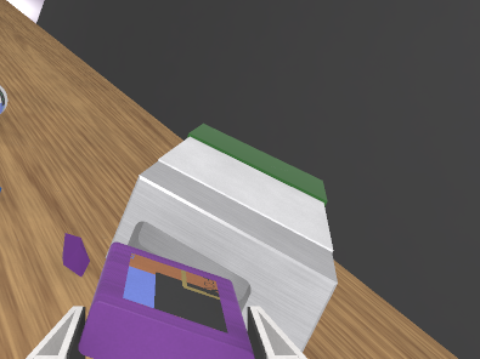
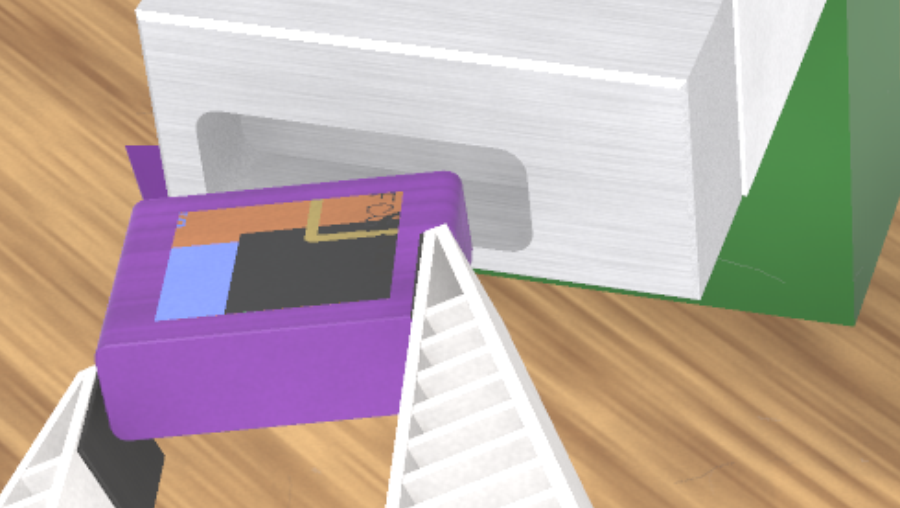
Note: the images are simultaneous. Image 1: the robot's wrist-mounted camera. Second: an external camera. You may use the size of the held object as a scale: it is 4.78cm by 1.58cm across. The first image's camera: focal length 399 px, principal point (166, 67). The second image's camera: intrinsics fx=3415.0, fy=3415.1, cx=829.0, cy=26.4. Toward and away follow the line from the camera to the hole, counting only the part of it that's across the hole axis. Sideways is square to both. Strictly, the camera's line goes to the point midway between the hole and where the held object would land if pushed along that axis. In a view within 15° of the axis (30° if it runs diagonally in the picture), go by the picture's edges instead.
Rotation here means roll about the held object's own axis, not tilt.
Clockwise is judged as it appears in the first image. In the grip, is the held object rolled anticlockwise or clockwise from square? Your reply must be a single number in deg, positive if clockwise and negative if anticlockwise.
19

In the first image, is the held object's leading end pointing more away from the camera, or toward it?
away
